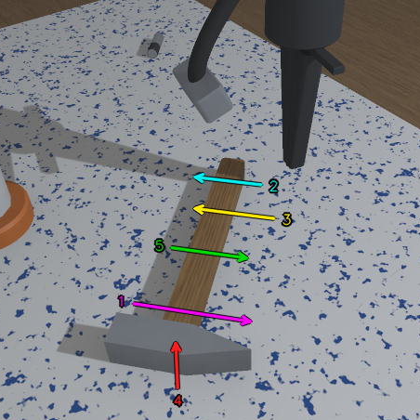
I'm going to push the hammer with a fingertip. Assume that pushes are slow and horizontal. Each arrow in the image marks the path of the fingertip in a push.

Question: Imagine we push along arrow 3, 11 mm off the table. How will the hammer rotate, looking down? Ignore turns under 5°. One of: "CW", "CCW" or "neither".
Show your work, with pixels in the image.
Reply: The push goes from (273, 218) to (195, 208).
In the image, it goes mostly left.
The center of mass is at (173, 331).
The push's line passes above the center of mass.
Pushing left, above the center of mass, turns it counterclockwise.
Answer: CCW
